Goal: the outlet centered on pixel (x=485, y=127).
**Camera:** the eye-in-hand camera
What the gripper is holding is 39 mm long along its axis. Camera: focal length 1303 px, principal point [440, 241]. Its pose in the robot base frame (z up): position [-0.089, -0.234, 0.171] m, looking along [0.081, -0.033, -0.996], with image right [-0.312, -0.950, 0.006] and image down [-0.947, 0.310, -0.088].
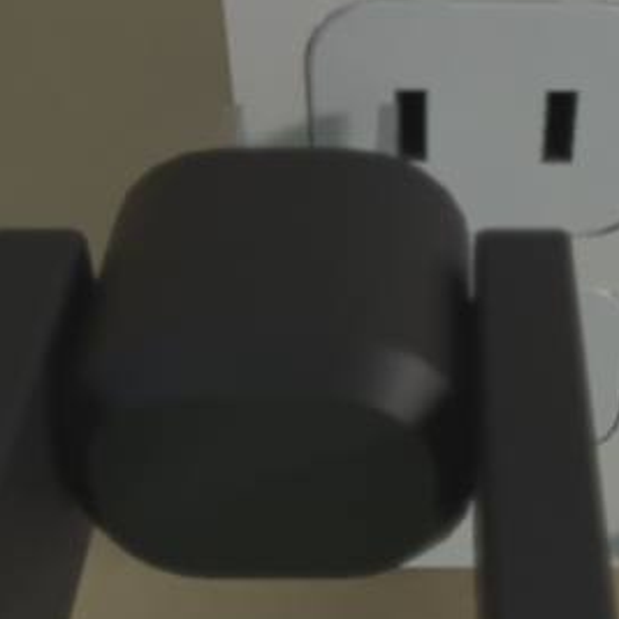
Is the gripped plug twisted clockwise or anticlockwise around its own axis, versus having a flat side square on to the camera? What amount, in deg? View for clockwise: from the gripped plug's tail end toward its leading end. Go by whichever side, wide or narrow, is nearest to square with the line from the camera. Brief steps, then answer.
Across its leading end, its midline runs from [229, 132] to [398, 132]
Square to the camera, that would run from [228, 120] to [397, 144]
So it's rolled about 10° anticlockwise
Final answer: Anticlockwise, 10°

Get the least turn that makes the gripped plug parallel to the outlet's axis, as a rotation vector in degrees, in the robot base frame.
[0, 0, 0]

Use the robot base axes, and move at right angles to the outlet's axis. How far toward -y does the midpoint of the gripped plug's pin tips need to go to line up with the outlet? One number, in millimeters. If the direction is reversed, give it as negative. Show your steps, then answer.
Move to the right ≈ 14.5 mm, along [-0.35, -0.94, -0.03]
Move further from the camera ≈ 0.0 mm, along [-0.66, 0.27, -0.70]
y: 14.5 × -0.94 + 0.0 × 0.27 = -13.6 mm
Final answer: 13.6

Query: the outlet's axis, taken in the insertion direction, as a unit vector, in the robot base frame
[0.66, -0.22, -0.72]
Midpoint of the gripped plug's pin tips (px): [313, 132]
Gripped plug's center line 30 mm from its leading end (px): [279, 389]
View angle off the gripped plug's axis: 35°
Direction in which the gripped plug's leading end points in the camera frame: [0.00, -0.63, 0.78]
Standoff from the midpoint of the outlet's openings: 2.0 mm
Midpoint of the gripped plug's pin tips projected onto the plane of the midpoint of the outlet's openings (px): [315, 119]
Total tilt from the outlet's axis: 0°
